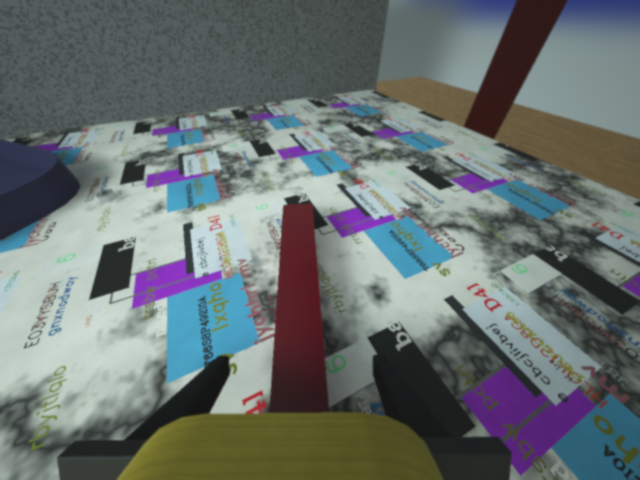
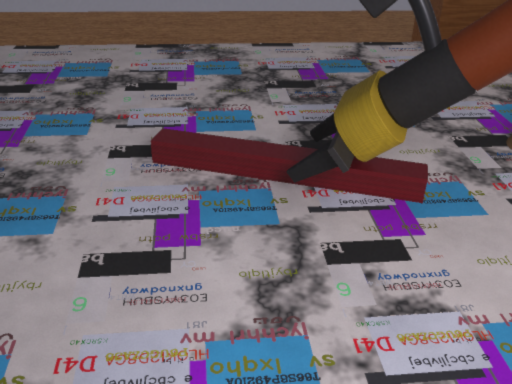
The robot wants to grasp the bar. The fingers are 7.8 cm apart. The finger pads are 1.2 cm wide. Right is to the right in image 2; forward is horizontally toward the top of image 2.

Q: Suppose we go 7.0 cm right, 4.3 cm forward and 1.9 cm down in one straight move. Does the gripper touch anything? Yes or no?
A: Yes
